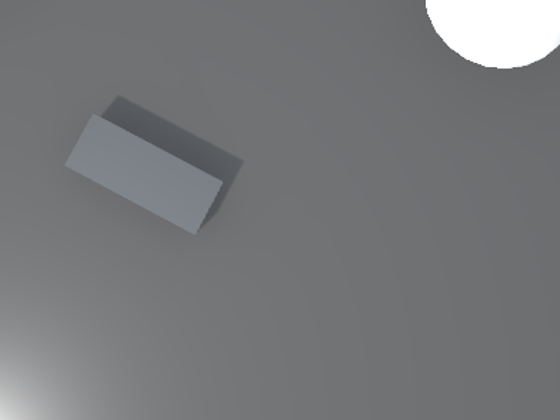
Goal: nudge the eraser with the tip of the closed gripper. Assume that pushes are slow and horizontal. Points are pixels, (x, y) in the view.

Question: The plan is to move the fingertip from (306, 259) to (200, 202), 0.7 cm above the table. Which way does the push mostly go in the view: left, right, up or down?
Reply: left

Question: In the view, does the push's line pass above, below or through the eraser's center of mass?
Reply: Through it

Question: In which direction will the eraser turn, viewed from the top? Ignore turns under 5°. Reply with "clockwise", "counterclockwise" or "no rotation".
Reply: no rotation
